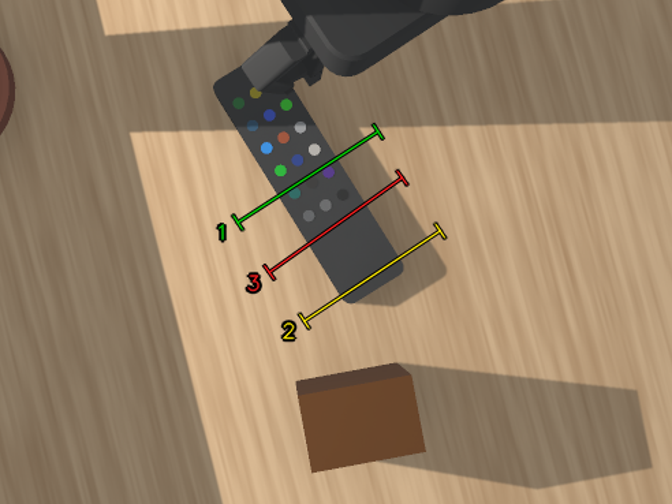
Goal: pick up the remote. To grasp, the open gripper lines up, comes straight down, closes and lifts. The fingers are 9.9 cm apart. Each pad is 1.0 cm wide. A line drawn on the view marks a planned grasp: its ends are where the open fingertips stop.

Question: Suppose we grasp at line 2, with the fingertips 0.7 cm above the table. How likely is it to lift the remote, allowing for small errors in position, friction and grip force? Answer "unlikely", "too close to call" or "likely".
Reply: likely
